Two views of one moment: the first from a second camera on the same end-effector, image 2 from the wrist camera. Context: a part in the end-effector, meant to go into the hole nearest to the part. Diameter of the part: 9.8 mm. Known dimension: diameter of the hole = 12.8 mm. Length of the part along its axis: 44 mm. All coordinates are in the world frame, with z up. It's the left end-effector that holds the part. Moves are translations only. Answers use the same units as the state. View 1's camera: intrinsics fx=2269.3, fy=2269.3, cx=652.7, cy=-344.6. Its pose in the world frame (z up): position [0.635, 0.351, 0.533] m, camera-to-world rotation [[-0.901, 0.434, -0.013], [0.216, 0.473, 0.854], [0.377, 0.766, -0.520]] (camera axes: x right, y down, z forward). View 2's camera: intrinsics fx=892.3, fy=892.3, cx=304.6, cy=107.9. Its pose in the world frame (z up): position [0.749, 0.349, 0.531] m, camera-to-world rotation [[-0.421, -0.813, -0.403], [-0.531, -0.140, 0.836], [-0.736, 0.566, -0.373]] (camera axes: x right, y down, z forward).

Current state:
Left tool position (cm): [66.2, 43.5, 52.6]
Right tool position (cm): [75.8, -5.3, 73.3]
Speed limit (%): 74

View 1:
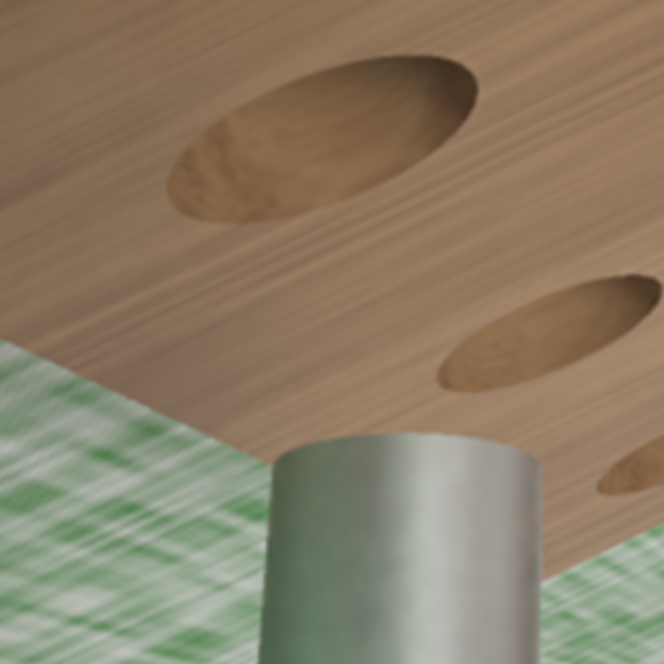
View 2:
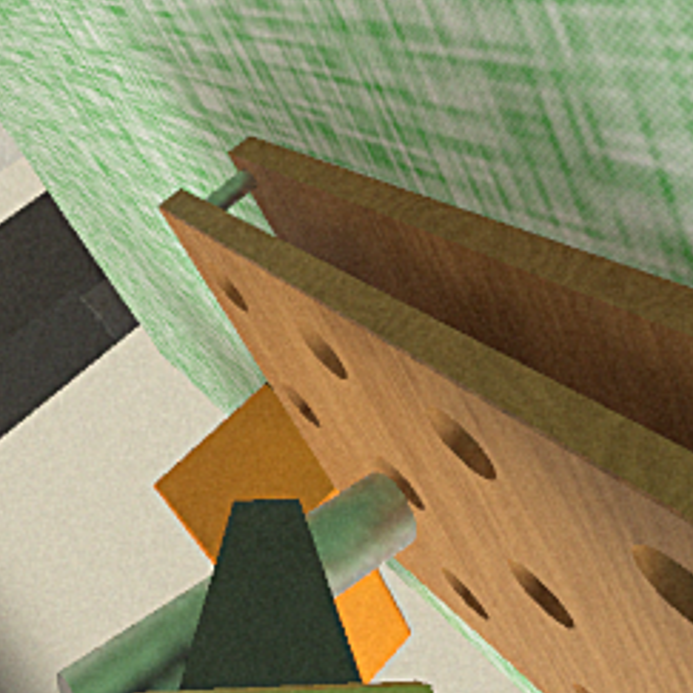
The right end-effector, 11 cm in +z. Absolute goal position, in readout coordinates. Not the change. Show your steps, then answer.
Now at [75.8, -5.3, 73.3]
Move by [0.0, 0.0, 11.0]
x: 75.8 + 0.0 = 75.8
y: -5.3 + 0.0 = -5.3
z: 73.3 + 11.0 = 84.3
=> [75.8, -5.3, 84.3]
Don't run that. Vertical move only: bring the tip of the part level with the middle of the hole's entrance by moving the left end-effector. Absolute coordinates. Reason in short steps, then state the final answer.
Now at [66.2, 43.5, 52.6]
Move by [0.0, 0.0, -1.3]
x: 66.2 + 0.0 = 66.2
y: 43.5 + 0.0 = 43.5
z: 52.6 - 1.3 = 51.3
=> [66.2, 43.5, 51.3]
